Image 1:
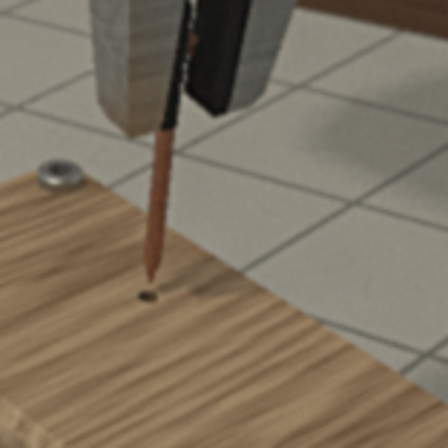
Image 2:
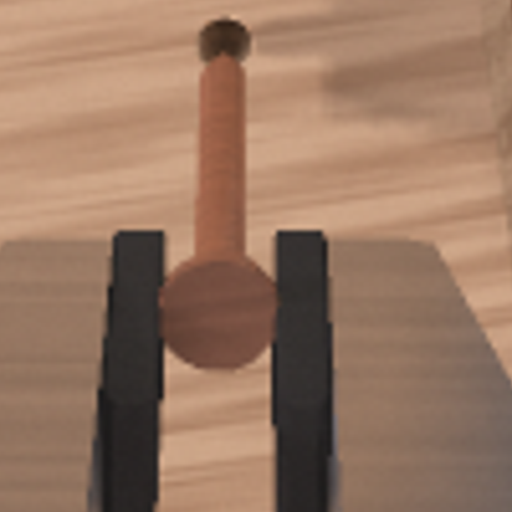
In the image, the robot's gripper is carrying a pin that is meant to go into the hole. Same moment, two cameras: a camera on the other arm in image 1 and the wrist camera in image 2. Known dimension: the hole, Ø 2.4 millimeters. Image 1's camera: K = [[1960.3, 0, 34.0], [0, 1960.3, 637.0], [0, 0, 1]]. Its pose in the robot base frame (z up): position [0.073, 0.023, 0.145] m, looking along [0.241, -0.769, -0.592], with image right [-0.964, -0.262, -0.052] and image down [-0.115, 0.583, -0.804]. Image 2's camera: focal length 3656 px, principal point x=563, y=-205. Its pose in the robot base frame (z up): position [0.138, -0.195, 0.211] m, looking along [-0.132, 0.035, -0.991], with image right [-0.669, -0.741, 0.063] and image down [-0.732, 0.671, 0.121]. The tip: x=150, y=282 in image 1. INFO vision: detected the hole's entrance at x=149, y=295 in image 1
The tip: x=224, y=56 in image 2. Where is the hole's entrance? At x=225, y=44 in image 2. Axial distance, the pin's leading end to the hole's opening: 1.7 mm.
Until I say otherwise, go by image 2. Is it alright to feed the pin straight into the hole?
Yes. It's lined up and straight, so slide it straight in.
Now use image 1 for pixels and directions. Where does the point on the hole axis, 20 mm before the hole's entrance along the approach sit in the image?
x=166, y=133
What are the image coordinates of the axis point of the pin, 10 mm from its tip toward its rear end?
x=158, y=203
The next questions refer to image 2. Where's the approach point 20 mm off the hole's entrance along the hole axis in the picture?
x=221, y=211
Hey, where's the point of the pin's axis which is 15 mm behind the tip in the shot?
x=221, y=179
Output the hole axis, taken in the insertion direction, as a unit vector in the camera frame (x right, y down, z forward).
[-0.08, -0.27, 0.96]
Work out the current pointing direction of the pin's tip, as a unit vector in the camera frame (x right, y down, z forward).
[-0.08, -0.27, 0.96]
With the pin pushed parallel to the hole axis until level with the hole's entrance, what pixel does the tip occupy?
x=224, y=43
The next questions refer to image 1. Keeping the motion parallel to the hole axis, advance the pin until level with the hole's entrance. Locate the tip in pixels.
x=148, y=295
